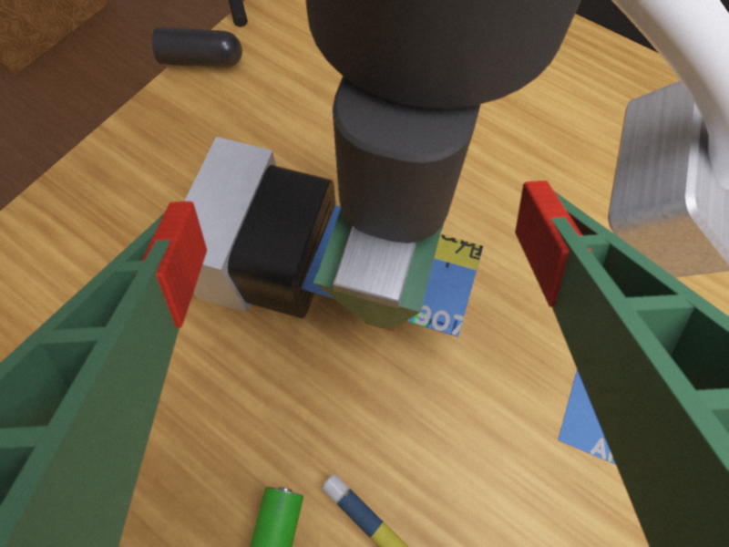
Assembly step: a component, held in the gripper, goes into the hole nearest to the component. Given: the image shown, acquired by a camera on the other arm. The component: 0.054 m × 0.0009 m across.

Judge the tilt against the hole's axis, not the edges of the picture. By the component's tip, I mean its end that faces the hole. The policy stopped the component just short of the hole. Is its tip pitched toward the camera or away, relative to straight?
Its tip is pitched away from the camera.

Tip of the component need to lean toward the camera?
Yes

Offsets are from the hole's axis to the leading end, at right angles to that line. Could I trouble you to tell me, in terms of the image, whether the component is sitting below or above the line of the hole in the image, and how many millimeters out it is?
Below, 1.2 mm

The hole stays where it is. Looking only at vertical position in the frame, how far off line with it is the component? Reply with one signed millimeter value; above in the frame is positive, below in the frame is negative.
-1.2 mm
